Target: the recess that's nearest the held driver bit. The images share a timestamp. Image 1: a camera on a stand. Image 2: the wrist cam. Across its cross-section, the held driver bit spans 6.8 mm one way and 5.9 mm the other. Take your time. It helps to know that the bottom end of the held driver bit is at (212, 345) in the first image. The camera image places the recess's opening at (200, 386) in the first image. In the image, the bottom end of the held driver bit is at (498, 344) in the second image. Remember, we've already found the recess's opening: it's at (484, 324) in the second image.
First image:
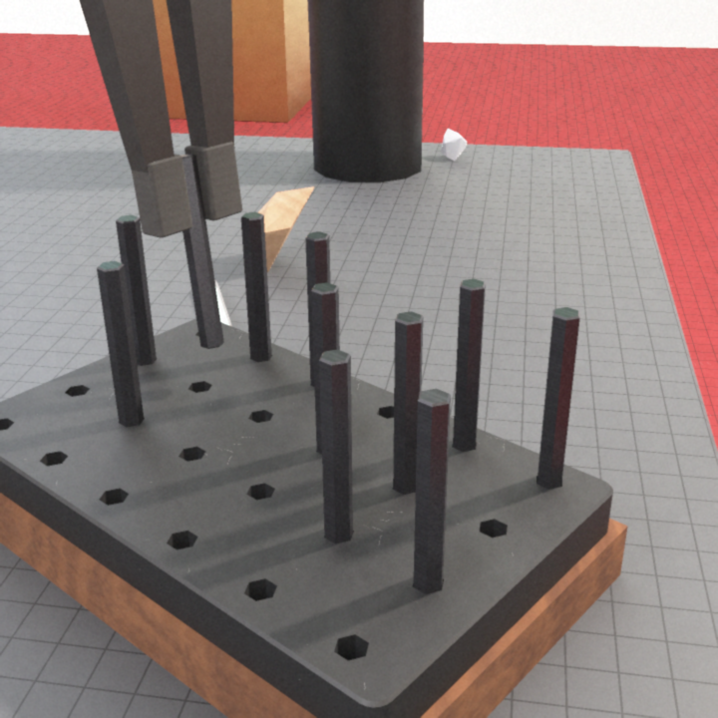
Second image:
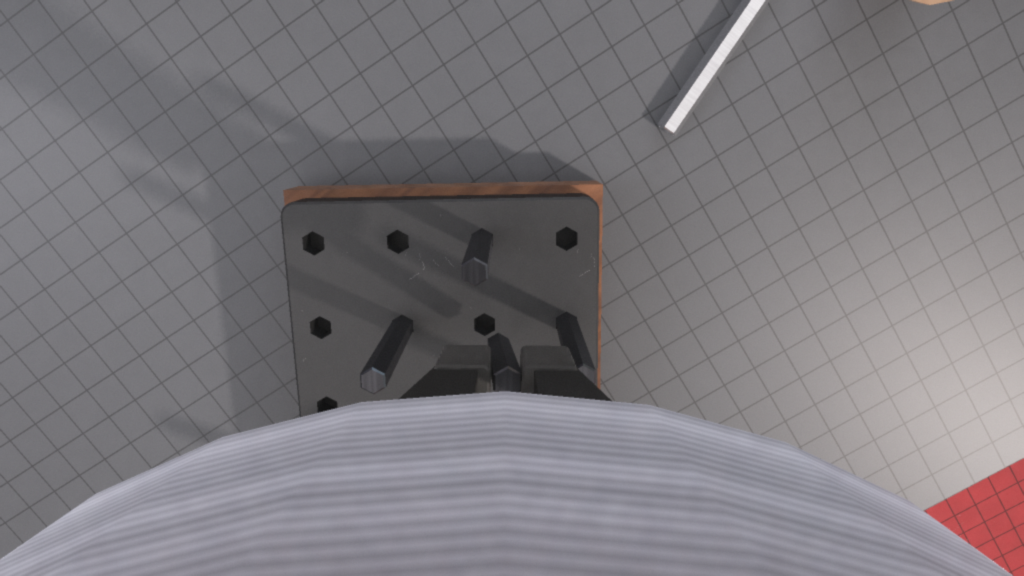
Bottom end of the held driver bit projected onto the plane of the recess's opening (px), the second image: (498, 331)

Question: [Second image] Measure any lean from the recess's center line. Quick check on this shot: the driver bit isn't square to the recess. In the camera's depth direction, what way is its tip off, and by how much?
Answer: Away from the camera, 10°

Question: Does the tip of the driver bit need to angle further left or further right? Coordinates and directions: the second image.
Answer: Further right
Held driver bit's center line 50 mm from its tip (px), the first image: (185, 171)
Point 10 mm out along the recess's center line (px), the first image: (197, 356)
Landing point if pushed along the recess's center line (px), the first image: (216, 383)

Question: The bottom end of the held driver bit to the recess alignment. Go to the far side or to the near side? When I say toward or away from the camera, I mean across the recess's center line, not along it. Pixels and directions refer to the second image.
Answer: Near side

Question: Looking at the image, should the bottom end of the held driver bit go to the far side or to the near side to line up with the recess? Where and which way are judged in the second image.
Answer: Near side
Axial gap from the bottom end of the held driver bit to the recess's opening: 12.6 mm
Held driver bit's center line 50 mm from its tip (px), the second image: (507, 378)
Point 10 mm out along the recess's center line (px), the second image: (483, 334)

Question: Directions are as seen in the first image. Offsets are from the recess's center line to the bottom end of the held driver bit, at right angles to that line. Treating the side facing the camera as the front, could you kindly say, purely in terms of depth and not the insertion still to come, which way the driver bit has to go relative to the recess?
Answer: Toward the front

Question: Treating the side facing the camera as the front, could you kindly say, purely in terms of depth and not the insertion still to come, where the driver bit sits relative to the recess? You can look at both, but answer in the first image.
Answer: Behind it
